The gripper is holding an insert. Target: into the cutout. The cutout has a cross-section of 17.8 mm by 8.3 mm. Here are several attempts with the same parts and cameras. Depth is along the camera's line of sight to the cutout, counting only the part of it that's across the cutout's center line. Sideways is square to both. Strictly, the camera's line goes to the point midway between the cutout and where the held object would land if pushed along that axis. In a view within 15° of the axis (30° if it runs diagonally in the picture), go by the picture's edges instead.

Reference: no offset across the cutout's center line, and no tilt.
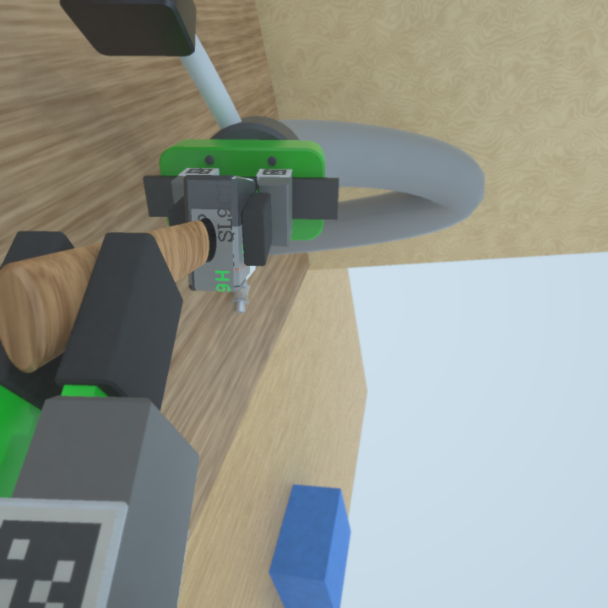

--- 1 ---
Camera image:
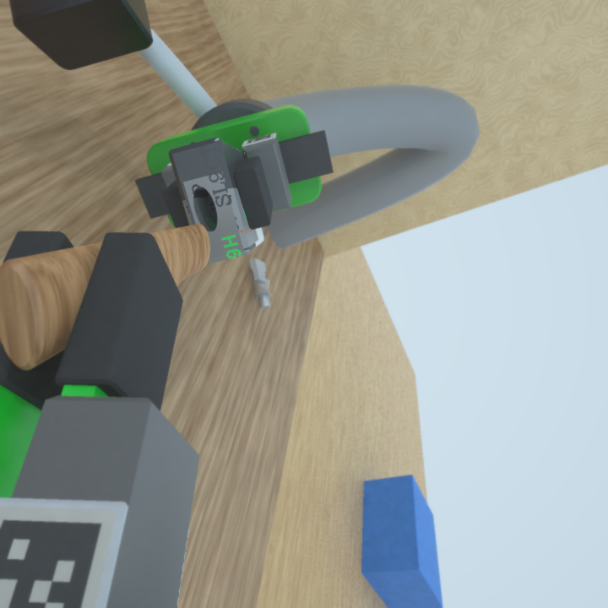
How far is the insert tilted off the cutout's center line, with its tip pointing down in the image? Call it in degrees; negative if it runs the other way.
1

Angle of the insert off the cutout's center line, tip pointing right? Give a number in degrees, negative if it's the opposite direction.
0

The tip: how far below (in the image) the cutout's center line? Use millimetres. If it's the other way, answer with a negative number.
13

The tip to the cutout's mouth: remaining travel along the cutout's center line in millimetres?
Hard to tell from nearly end-on: about 3 to 22 mm. A side view would settle it.

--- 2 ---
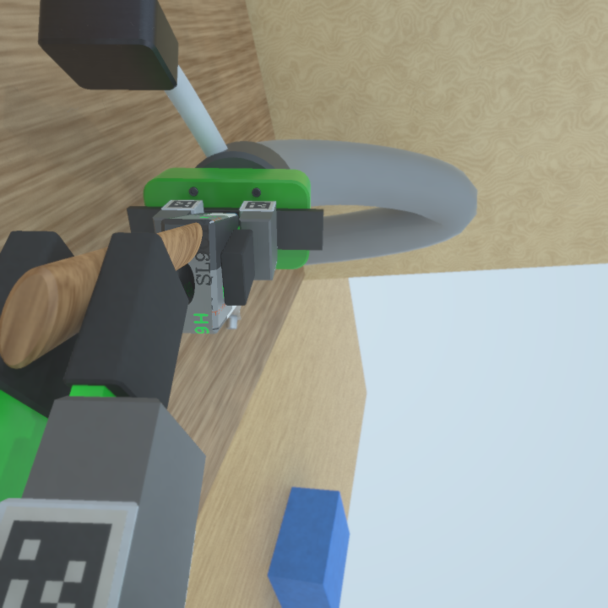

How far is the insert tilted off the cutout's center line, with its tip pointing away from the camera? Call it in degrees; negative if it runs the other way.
2

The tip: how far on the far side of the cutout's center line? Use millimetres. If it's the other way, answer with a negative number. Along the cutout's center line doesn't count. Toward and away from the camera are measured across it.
-12
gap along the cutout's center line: 5 mm

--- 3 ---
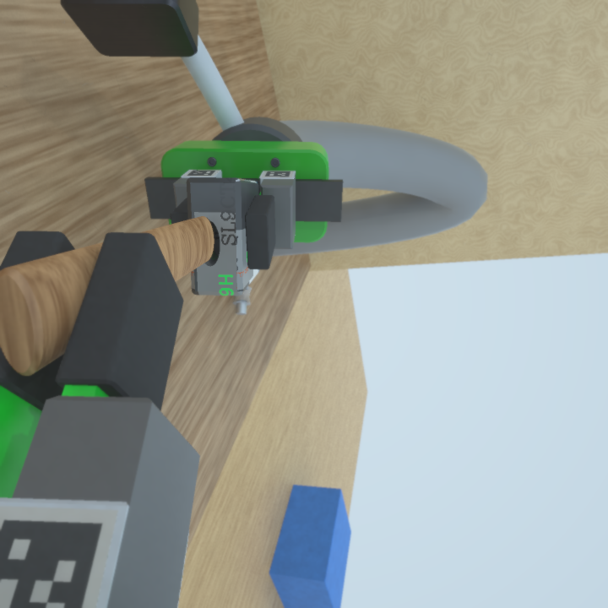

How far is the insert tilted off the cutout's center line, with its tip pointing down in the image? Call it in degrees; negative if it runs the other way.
-1

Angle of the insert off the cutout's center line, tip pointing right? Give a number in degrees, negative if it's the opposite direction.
1

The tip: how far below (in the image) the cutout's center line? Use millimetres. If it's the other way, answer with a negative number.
-3
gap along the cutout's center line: 7 mm

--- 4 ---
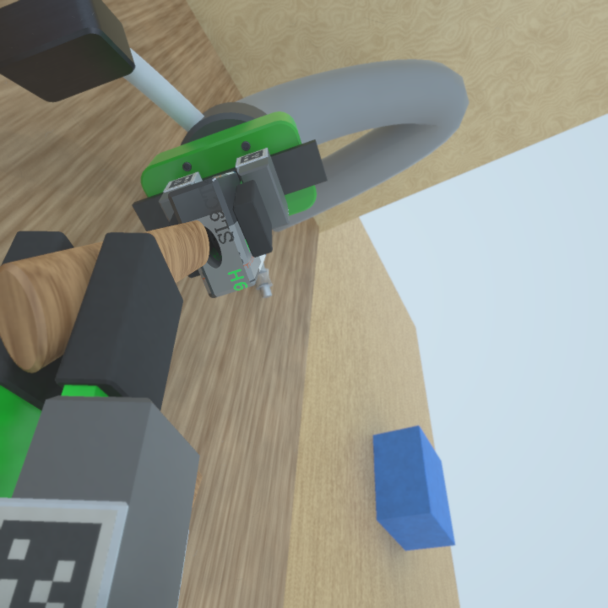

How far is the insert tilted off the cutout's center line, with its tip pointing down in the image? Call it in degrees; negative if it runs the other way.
5

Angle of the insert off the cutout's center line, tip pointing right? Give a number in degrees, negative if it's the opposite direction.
2

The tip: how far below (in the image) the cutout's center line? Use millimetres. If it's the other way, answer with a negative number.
-4
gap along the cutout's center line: 12 mm

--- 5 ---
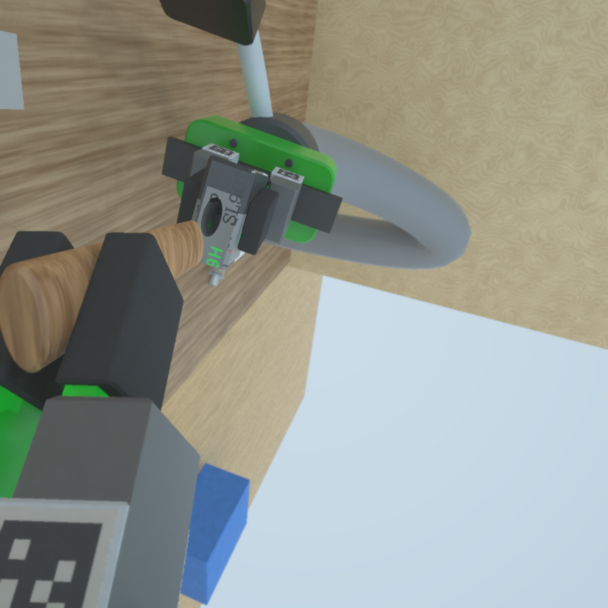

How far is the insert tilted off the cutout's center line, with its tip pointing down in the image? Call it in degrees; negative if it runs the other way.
0

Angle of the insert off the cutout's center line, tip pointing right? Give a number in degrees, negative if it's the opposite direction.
-2

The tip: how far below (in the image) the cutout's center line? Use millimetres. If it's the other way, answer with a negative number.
8

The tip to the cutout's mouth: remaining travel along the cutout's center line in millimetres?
Hard to tell from nearly end-on: about 20 to 41 mm. A side view would settle it.

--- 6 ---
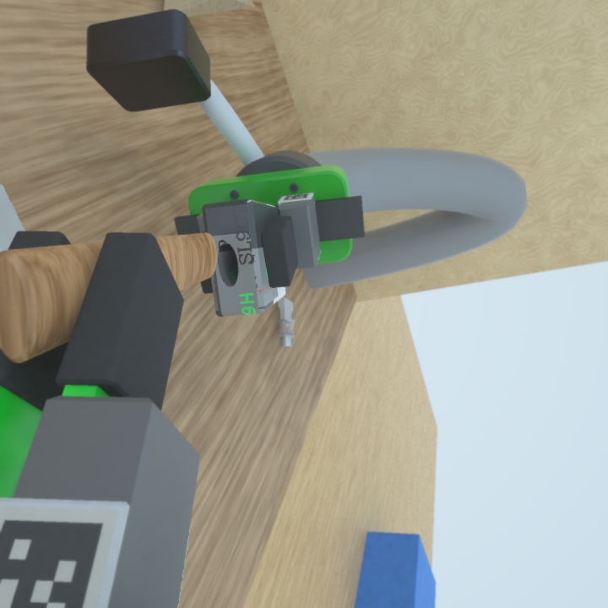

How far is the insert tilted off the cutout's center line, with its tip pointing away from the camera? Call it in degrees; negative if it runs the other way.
4

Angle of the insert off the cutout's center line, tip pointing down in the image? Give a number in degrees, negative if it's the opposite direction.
-2

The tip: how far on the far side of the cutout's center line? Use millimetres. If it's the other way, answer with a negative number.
3
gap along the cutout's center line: 12 mm
